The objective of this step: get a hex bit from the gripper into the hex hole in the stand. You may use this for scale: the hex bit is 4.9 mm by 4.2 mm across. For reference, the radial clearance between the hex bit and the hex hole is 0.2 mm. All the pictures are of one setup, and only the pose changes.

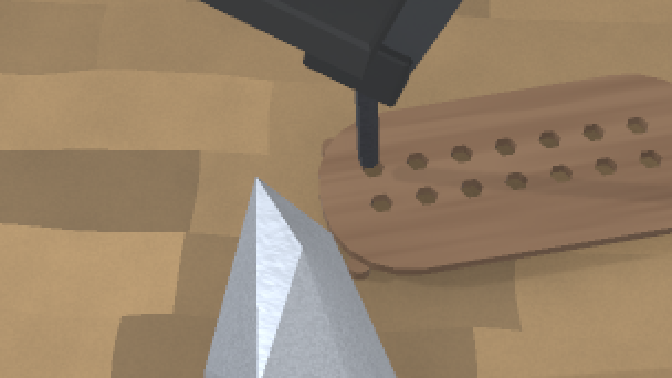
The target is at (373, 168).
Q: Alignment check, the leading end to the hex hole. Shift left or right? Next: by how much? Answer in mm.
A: Right, 1.1 mm

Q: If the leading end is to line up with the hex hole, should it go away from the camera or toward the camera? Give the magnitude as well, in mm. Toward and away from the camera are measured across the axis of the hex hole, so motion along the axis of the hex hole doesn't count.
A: Away, 0.8 mm

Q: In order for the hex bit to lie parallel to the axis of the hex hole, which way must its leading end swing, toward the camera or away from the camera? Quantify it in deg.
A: Away, 1°

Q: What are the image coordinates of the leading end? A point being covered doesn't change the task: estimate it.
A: (368, 160)

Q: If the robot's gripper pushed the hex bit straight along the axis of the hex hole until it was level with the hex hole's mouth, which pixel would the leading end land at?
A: (368, 171)

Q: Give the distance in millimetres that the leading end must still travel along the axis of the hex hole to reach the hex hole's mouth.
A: 4.1 mm

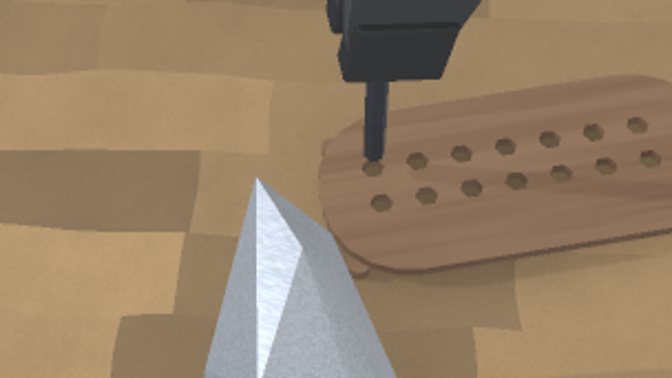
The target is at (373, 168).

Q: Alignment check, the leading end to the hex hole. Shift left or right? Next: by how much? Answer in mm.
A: 0.0 mm

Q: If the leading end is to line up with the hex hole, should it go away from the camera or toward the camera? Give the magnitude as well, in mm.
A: 0.0 mm

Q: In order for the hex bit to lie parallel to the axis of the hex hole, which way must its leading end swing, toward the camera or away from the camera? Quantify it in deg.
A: 0°

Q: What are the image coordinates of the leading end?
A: (373, 154)

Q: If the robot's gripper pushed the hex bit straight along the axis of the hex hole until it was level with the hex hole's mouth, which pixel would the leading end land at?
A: (373, 168)

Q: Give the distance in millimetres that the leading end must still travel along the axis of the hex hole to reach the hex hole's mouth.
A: 5.4 mm

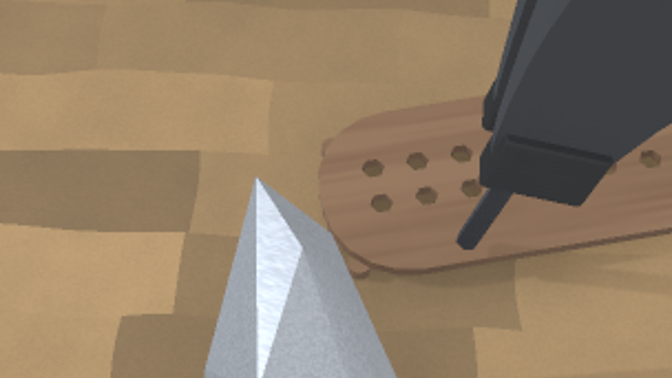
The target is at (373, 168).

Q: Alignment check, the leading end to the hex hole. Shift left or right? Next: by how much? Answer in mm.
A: Left, 21.8 mm

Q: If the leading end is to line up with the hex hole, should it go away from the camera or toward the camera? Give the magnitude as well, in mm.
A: Away, 18.6 mm

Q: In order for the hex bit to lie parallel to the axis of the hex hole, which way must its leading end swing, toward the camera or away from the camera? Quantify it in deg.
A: Toward, 2°

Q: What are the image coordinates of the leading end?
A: (466, 241)

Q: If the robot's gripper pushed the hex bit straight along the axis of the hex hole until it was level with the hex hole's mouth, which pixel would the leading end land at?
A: (464, 249)

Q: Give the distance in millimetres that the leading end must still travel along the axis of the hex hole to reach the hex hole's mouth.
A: 3.4 mm

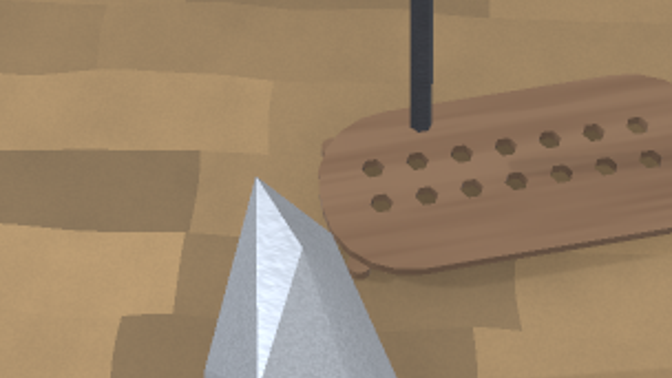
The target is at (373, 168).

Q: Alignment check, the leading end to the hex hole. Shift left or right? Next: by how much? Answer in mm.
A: Left, 9.8 mm

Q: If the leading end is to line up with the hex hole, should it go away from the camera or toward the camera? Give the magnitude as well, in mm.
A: Toward, 3.1 mm

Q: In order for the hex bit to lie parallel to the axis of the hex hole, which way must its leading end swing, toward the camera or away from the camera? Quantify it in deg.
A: Away, 17°

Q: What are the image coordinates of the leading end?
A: (421, 126)

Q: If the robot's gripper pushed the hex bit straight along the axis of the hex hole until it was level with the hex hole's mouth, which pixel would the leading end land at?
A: (417, 160)

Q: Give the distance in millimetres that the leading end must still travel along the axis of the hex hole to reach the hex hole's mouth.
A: 12.3 mm

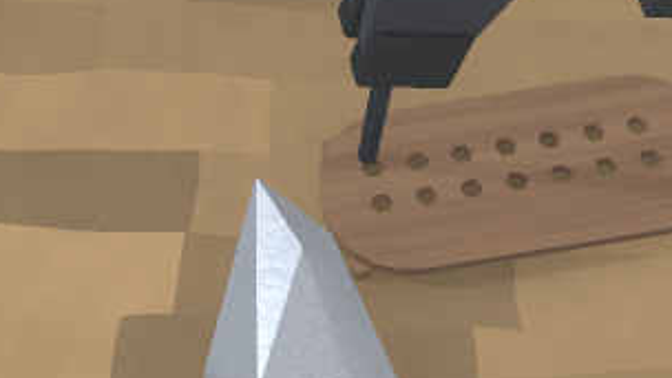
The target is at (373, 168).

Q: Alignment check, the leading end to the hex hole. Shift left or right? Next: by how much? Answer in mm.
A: Right, 1.4 mm

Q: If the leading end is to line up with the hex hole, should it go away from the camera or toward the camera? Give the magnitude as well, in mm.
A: Toward, 2.0 mm

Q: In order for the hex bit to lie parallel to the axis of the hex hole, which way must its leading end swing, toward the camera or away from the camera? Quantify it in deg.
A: 0°

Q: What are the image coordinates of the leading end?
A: (367, 156)

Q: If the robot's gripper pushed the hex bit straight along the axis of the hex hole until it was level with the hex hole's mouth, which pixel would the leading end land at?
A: (367, 160)

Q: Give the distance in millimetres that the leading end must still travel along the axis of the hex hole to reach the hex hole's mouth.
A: 1.6 mm

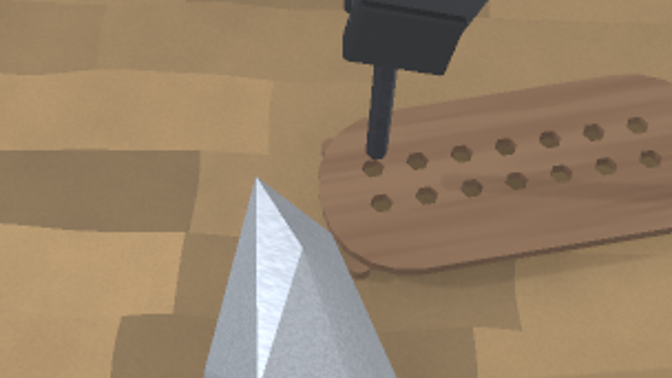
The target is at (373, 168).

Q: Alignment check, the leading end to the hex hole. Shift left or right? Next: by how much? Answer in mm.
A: Left, 0.5 mm

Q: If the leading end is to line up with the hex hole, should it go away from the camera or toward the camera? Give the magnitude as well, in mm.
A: Away, 2.0 mm

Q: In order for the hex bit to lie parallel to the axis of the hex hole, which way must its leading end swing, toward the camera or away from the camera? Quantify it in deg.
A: Away, 3°

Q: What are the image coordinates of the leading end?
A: (376, 152)

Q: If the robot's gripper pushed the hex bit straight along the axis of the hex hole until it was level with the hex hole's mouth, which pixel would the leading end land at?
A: (375, 175)

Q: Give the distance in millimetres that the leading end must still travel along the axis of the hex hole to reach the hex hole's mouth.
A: 9.0 mm
